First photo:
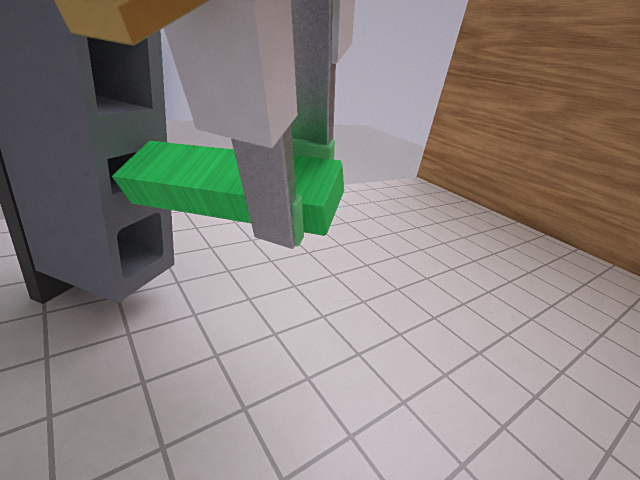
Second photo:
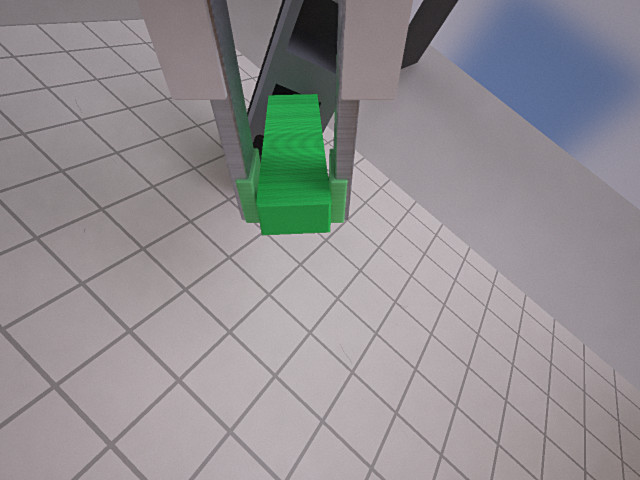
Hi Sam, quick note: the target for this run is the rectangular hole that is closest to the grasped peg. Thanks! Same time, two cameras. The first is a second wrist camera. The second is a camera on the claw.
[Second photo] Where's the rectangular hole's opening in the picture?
(293, 105)

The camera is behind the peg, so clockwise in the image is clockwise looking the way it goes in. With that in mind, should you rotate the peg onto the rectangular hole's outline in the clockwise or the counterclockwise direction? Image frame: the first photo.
Rotate it in the clockwise direction.

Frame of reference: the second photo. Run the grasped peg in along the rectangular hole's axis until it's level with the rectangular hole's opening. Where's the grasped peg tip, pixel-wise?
(294, 105)

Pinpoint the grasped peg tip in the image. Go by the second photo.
(293, 108)

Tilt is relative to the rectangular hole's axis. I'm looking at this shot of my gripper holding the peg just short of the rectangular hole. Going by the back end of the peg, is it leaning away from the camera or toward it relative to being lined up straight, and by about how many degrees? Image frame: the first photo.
Toward the camera, 3°

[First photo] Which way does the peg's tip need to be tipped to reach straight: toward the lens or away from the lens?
Toward the lens, by 3°.

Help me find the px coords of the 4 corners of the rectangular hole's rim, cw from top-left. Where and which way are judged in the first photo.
(107, 158), (154, 147), (156, 179), (112, 194)

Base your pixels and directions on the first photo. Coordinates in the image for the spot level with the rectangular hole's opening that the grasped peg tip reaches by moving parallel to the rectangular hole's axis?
(134, 170)

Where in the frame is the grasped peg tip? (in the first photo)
(138, 171)

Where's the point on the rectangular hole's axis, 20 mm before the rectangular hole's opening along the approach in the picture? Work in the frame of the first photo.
(164, 178)

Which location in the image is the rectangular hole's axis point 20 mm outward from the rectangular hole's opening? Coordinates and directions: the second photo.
(292, 122)

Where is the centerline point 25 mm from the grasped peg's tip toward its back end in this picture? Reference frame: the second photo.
(294, 125)

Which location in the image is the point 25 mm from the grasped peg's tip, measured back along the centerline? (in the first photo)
(176, 176)

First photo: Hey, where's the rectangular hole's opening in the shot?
(134, 170)

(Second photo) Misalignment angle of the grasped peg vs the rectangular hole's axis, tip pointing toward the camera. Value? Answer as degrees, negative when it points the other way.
-7
